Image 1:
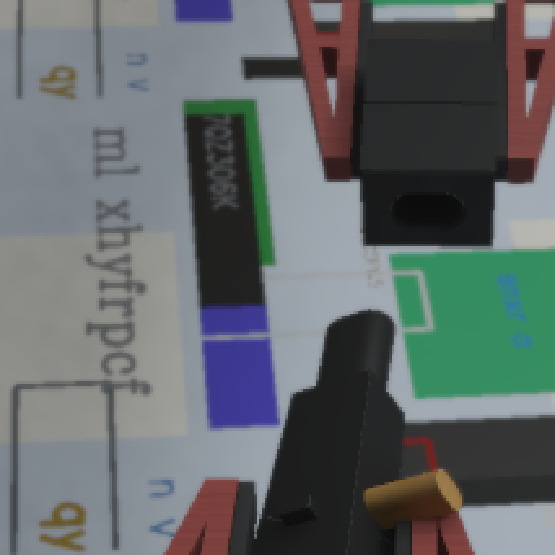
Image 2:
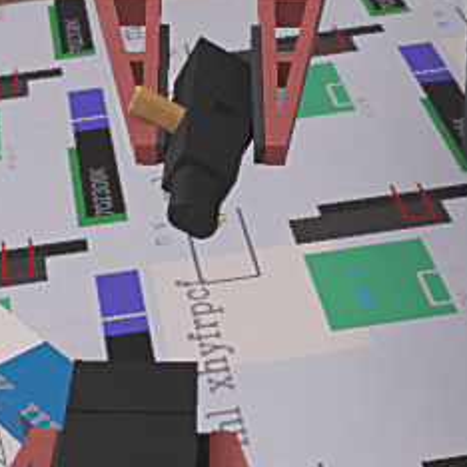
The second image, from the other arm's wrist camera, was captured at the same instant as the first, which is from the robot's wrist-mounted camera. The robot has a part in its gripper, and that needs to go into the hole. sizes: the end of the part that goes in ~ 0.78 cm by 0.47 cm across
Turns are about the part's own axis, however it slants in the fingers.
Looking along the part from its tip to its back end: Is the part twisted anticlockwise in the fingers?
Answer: no
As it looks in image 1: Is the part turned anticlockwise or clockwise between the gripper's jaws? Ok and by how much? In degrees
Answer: 28° anticlockwise
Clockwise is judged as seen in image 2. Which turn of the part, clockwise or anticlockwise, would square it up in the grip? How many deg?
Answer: 28° anticlockwise
